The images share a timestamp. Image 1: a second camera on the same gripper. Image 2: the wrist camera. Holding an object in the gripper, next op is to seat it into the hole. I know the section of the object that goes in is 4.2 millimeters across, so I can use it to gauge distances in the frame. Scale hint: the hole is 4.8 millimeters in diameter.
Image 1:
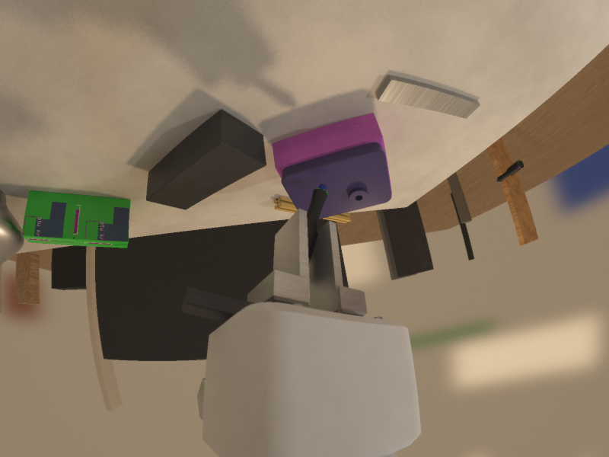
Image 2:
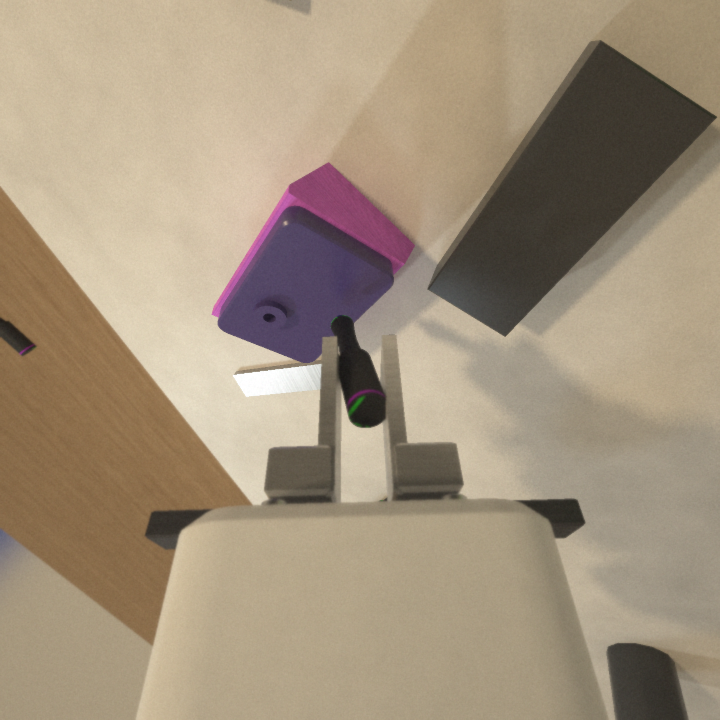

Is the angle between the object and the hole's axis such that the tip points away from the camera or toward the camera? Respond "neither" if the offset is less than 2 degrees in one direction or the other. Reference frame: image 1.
Toward
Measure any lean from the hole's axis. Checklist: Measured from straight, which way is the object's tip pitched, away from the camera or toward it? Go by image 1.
The tip is pitched 7° toward the camera.
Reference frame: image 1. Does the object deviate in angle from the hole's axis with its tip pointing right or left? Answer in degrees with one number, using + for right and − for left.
20
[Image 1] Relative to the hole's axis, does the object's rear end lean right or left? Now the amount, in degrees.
Left, 20 degrees
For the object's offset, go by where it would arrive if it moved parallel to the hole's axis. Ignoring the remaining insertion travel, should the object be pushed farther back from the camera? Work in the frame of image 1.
Yes.
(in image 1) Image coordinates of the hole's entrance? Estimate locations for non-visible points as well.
(358, 198)
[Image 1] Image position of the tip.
(322, 186)
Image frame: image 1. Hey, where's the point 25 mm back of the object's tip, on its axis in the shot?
(310, 224)
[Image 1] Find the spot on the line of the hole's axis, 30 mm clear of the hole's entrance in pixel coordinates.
(367, 237)
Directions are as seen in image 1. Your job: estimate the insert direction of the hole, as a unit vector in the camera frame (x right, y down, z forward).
[-0.02, -0.79, 0.61]
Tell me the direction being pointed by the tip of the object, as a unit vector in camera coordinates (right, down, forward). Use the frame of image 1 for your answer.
[0.29, -0.86, 0.43]
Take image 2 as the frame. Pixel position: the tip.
(340, 319)
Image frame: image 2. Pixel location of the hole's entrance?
(269, 318)
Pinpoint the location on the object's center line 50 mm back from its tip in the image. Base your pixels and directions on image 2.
(366, 405)
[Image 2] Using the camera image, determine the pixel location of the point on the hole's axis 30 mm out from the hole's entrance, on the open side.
(259, 384)
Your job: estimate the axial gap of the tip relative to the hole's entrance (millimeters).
3.5 mm
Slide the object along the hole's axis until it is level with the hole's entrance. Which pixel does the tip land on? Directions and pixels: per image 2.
(340, 312)
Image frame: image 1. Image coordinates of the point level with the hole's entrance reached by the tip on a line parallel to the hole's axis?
(322, 182)
